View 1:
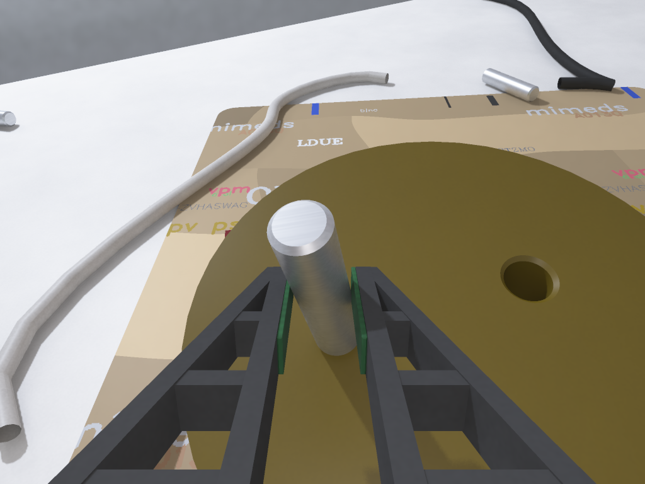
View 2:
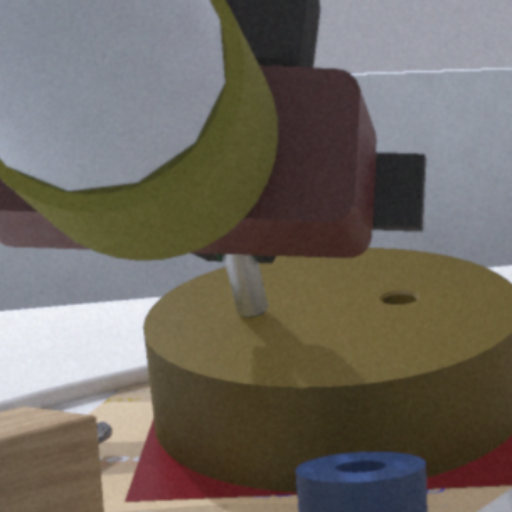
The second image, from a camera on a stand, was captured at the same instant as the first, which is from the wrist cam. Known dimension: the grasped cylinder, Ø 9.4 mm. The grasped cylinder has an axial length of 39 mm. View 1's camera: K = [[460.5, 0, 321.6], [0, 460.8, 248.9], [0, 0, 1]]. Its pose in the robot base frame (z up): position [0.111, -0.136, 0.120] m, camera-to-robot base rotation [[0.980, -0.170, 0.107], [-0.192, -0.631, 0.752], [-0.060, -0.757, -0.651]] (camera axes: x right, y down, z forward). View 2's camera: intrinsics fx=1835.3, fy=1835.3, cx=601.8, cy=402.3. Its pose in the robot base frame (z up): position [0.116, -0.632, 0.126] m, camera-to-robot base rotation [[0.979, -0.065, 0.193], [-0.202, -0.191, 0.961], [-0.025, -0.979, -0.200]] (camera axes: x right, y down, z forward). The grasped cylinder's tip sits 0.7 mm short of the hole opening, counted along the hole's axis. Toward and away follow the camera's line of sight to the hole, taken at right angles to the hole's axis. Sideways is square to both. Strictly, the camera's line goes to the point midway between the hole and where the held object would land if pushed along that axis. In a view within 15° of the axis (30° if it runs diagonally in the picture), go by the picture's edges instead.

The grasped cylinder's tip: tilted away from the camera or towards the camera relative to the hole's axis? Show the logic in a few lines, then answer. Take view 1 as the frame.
Tip at (337, 335)
30 mm back along its center line: (311, 258)
If it were straight, that would be at (334, 248)
The difference has a component of 16.4 px towards the camera
At about 5.57 px/mm, that's 16.4 / 5.57 = 2.9 mm
Its back end leans asin(2.9 / 30) = 6° that way, so its tip points away from the camera
Answer: away

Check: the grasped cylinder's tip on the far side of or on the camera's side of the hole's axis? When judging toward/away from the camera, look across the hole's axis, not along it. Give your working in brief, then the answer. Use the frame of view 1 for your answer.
View 1: tip at (337, 335), hole at (529, 278)
View 2: tip at (253, 312), hole at (399, 297)
Let g be the gap along the axis, d the offset away from view 1's camera, and s the offset to the right in view 1
s ≈ -34.0 mm
In view 1 it looks -27.9 mm out along the axis: 0.62 g + 0.76 d + 0.19 s = -27.9
In view 2 it looks -2.2 mm out along the axis: 0.93 g + 0.31 d - 0.18 s = -2.2
Solving: g = 0.6 mm, d = -28.7 mm
Answer: camera's side

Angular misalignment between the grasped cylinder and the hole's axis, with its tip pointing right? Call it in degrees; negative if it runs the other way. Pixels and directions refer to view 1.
5
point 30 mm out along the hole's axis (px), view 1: (586, 181)
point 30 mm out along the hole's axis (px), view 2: (394, 204)
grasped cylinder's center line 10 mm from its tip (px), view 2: (246, 282)
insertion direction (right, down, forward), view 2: [0.01, 0.91, 0.41]
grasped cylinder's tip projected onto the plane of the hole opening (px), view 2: (253, 314)
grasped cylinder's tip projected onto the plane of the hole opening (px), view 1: (338, 336)
